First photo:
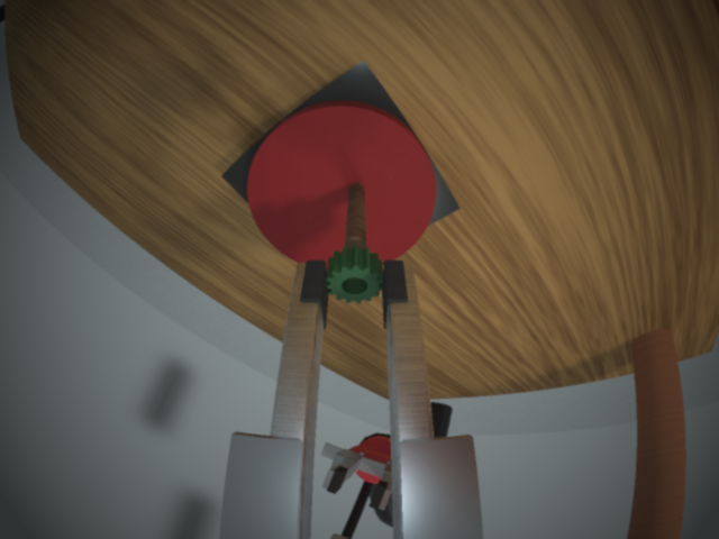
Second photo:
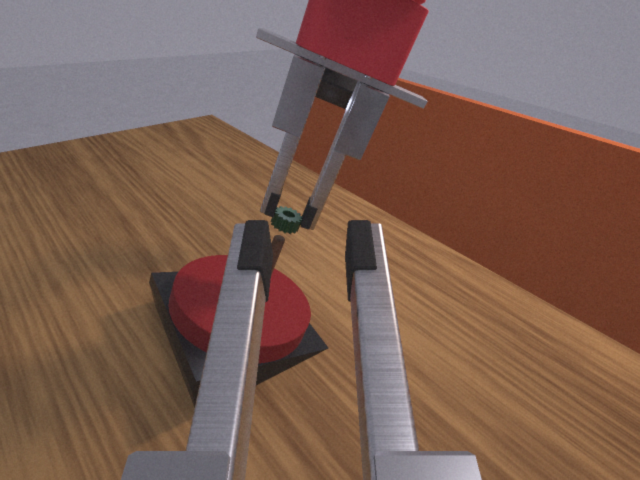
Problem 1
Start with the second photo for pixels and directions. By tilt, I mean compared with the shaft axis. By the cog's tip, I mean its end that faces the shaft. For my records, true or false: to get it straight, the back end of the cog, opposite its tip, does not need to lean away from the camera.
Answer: False
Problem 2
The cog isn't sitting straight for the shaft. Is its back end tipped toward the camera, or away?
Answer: Toward
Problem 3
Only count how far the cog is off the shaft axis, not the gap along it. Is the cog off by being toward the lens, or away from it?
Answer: Toward the lens, 2 mm.
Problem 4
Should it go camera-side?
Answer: No.
